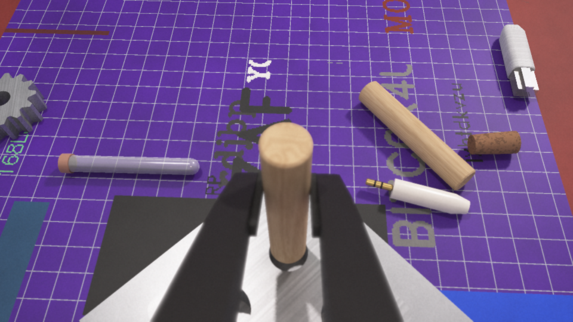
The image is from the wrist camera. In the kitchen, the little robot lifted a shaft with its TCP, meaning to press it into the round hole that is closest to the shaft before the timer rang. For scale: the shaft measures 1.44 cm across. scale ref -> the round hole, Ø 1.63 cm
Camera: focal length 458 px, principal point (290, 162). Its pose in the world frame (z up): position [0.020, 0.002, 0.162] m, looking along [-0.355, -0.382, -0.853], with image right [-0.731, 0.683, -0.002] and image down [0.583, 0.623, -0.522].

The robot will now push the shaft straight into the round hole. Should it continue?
Yes. It's lined up and straight, so guide it straight in.
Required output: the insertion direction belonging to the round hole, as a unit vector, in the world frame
[0.00, 0.00, -1.00]
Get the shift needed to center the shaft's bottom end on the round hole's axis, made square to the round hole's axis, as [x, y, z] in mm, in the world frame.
[-0.1, 0.1, 0.0]
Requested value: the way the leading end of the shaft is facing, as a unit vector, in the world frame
[0.00, 0.00, -1.00]
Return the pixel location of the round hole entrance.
(288, 252)
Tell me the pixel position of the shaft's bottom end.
(288, 246)
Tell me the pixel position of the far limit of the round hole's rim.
(288, 233)
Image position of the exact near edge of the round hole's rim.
(288, 271)
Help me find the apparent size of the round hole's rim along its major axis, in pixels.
39
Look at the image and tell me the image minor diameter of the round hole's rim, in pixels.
37
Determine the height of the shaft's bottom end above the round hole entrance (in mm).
6.1
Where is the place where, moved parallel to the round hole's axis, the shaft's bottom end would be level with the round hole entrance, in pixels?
(288, 252)
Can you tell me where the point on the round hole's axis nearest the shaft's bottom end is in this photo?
(288, 246)
